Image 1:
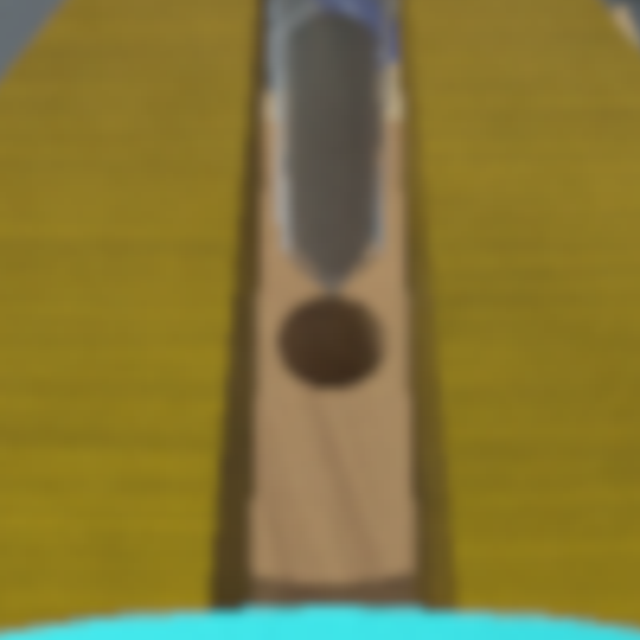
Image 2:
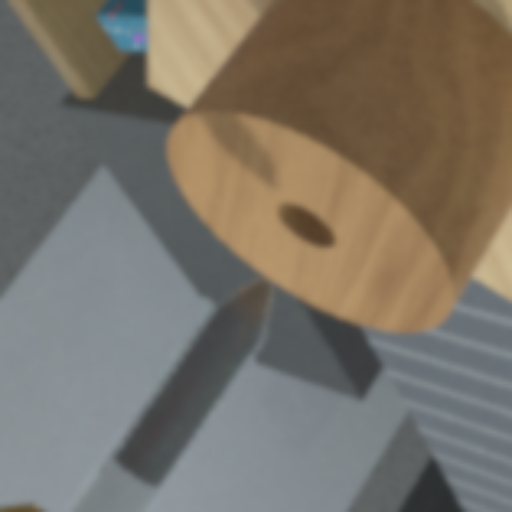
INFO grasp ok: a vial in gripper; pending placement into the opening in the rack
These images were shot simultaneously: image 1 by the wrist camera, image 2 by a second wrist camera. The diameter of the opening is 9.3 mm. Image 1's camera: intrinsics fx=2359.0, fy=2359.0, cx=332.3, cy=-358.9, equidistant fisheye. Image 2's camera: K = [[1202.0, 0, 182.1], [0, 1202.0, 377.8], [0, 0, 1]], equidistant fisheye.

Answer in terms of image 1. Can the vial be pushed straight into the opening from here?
Yes. It's lined up and straight, so push it straight in.
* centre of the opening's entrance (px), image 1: (331, 342)
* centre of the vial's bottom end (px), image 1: (332, 282)
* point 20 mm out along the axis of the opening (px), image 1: (331, 214)
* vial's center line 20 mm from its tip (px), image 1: (332, 142)
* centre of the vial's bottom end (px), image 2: (268, 280)
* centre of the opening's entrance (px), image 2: (306, 225)
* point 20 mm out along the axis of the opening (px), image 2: (227, 340)
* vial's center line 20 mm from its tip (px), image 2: (186, 400)
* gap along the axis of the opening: 9.8 mm
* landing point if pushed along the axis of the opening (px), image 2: (305, 225)
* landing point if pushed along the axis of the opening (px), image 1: (332, 342)
